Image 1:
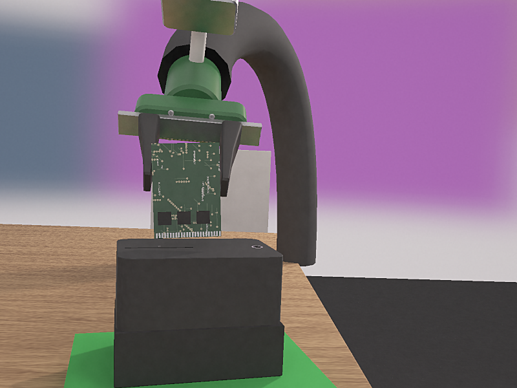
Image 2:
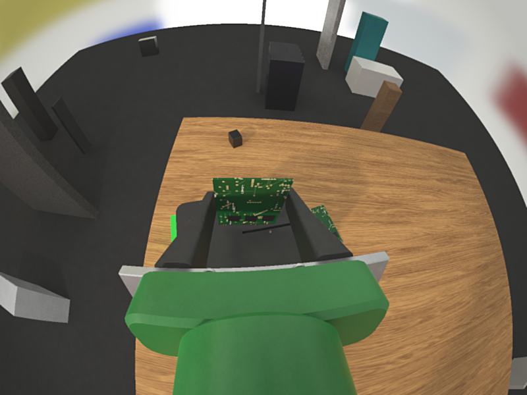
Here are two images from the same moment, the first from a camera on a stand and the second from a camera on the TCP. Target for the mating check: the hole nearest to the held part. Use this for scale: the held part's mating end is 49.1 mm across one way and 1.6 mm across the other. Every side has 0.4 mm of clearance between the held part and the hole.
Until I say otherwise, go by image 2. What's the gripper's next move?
Tilt the held part's tail end 3° left, pivoting on its bottom. Roll it 8° counterclockwise, as seen from its tail end. Move the held part 20.3 mm right and 2.6 mm farther from the camera. Then slide it straight in.
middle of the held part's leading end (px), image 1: [188, 237]
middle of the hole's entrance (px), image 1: [159, 247]
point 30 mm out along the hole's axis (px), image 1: [160, 207]
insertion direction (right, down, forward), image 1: [-0.04, 1.00, 0.07]
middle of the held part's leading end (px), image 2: [246, 224]
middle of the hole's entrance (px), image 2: [269, 227]
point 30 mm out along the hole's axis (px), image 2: [273, 214]
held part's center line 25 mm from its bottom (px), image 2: [248, 211]
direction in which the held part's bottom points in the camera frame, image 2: [-0.12, 0.51, 0.85]
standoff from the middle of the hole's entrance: 8.2 mm
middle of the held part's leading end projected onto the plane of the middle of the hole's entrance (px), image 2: [246, 227]
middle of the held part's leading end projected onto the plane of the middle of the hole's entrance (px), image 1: [187, 248]
